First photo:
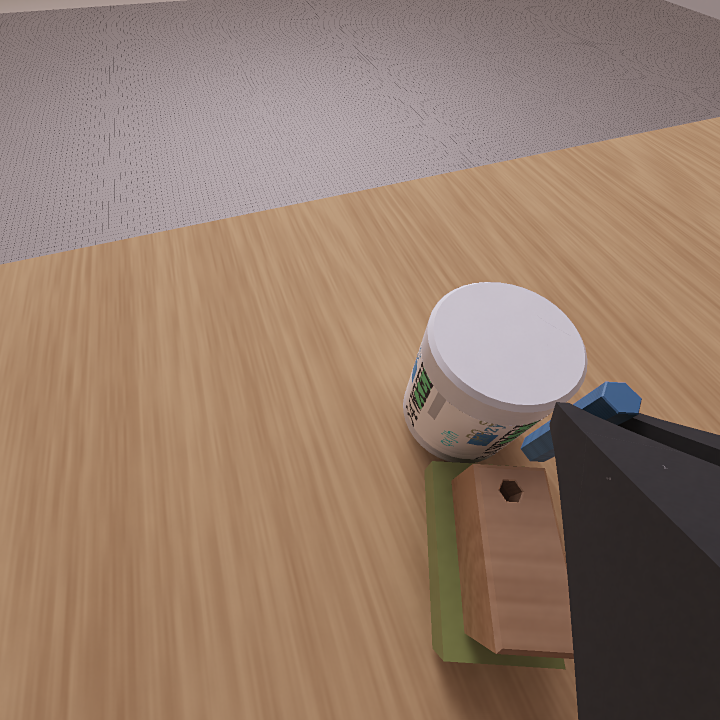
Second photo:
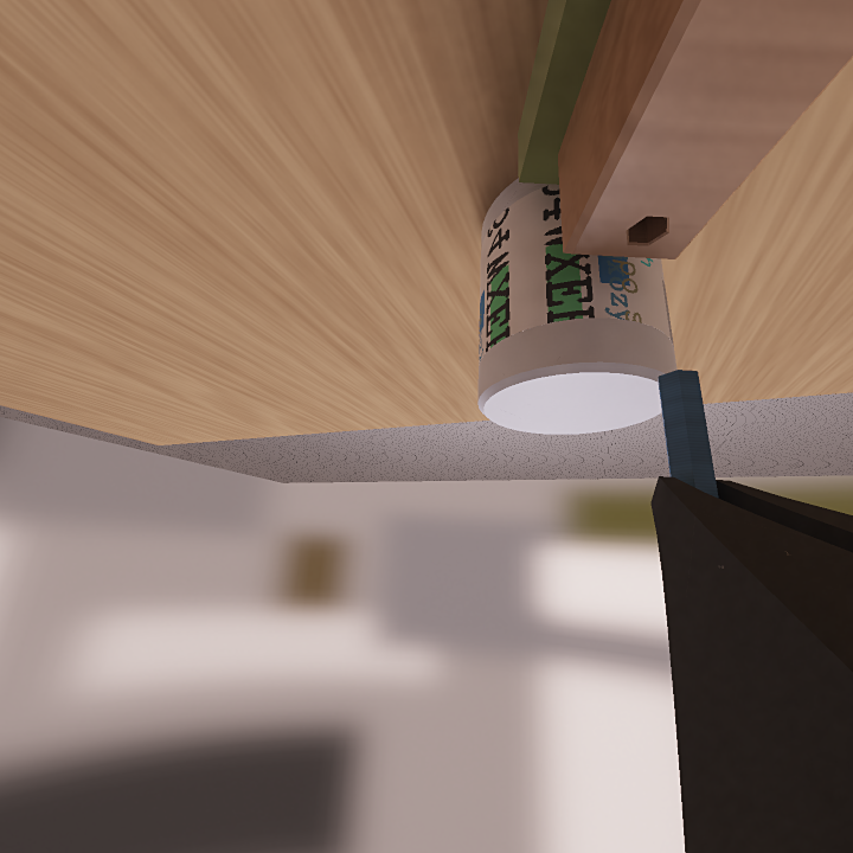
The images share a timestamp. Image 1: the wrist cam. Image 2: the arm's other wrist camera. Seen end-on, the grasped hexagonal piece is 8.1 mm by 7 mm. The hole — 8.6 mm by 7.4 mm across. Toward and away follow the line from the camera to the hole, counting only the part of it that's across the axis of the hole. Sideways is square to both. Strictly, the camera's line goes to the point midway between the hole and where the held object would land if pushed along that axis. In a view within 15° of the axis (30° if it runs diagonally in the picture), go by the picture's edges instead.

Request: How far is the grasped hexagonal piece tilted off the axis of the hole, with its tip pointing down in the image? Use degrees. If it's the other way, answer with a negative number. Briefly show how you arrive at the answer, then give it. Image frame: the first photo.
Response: Tip at [533, 449]
30 mm back along its center line: [599, 410]
If it were straight, that would be at [599, 410]
The difference has a component of 0.0 px up in the image
At about 5.25 px/mm, that's 0.0 / 5.25 = 0.0 mm
Its back end leans asin(0.0 / 30) = 0° that way
Answer: 0
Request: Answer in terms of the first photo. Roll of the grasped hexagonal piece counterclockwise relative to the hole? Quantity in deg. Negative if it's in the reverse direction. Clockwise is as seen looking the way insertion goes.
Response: 0
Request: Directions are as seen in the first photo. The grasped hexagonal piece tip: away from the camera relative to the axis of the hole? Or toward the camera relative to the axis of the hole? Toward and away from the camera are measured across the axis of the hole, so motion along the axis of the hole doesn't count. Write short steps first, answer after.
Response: The first photo: tip at [533, 449], hole at [511, 490]
The second photo: tip at [677, 376], hole at [647, 231]
Let g be the gap along the axis, d the offset away from the first photo's camera, and s the offset downward in the first photo
s ≈ -7.7 mm
In the first photo it looks 11.5 mm out along the axis: 0.44 g + 0.9 d + 0.06 s = 11.5
In the second photo it looks 29.9 mm out along the axis: 0.77 g - 0.08 d - 0.64 s = 29.9
Solving: g = 32.2 mm, d = -2.4 mm
Answer: toward
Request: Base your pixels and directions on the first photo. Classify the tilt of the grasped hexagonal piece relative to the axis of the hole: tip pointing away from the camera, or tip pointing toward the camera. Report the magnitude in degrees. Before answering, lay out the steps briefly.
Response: If it were straight, the grasped hexagonal piece would be seen about 32° from end-on
It's seen about 32° from end-on
Its back end leans 32 - 32 = 0°
Answer: 0°
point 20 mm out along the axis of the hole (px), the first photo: [537, 479]
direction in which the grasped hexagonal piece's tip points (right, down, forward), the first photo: [-0.02, 0.52, 0.86]
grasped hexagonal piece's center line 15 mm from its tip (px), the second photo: [687, 445]
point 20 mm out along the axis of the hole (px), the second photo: [658, 309]
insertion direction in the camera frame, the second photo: [0.06, -0.95, 0.30]
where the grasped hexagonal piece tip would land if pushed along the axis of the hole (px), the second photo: [658, 251]
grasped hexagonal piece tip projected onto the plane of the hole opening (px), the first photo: [493, 474]
